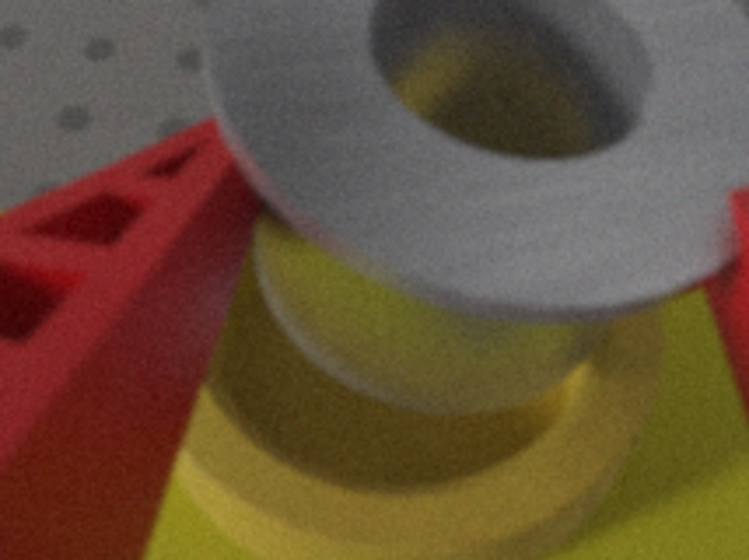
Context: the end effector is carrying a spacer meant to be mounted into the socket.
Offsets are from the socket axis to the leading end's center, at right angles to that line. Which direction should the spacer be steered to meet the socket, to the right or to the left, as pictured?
It should be steered to the left.
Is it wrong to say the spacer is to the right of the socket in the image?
No
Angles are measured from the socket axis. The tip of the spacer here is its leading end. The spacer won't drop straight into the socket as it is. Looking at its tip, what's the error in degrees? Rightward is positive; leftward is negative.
-8°
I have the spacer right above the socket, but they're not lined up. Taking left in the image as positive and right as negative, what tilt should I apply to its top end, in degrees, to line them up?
8°
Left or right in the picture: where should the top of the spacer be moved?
Left
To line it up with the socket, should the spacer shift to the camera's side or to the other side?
the camera's side
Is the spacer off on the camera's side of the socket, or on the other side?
the other side
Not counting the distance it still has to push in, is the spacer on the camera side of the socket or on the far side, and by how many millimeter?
On the far side, 1.8 mm.
